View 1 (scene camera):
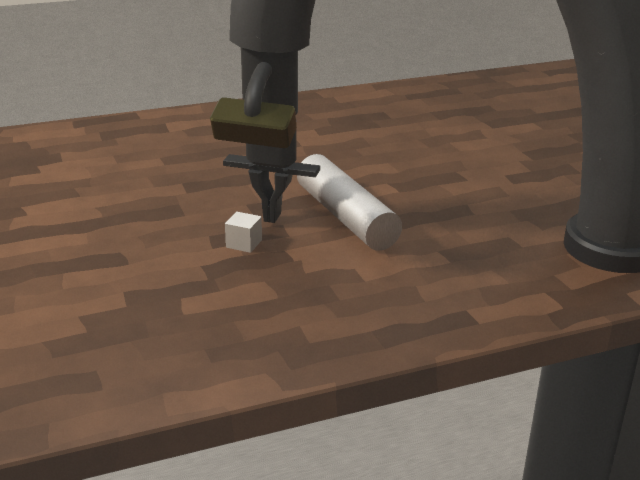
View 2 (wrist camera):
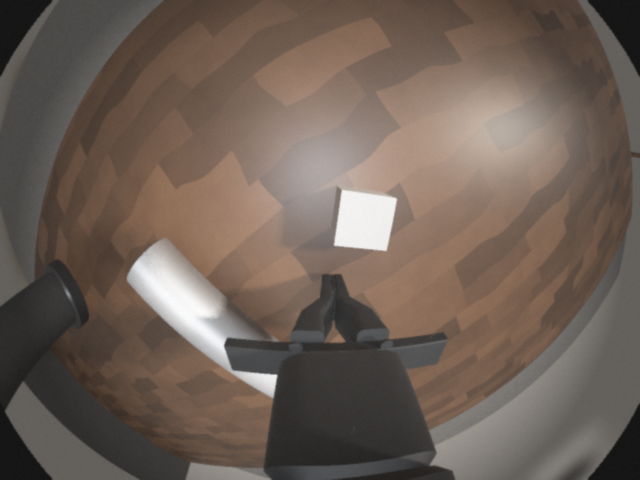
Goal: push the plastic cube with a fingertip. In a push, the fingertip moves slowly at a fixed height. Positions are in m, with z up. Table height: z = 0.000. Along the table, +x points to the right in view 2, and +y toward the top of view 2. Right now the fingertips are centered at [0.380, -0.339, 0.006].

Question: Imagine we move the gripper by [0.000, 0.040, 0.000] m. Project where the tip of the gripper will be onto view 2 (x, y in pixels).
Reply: [333, 226]

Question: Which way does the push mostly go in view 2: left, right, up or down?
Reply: up

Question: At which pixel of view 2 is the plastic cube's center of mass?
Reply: [360, 215]

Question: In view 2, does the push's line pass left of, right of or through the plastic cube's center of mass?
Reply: Left of it

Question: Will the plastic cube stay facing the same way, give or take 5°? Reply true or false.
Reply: false

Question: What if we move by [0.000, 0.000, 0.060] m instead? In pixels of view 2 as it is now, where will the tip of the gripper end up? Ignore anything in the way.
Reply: [340, 367]

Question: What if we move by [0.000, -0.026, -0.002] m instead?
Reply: [330, 319]
